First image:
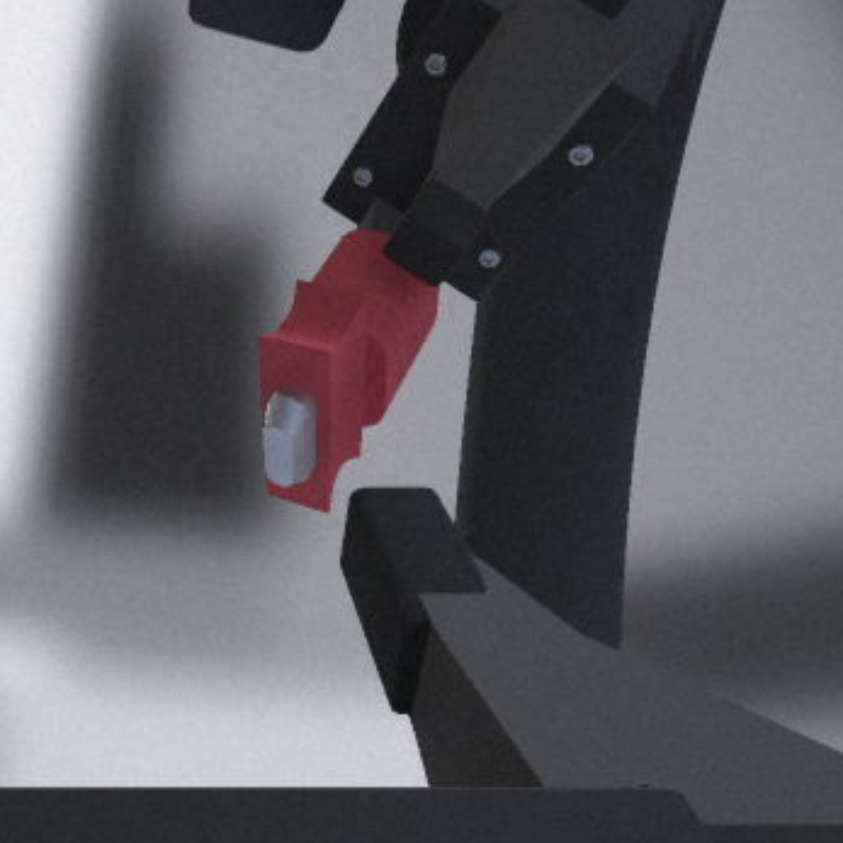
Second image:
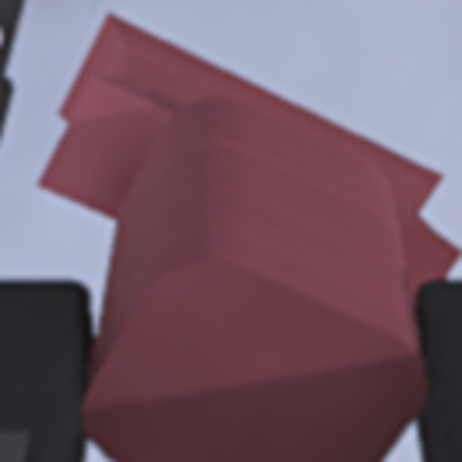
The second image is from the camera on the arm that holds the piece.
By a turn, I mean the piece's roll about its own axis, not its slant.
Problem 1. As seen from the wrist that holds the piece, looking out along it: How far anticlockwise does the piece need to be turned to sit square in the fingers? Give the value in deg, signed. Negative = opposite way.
28

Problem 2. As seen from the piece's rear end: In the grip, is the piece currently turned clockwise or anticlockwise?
clockwise
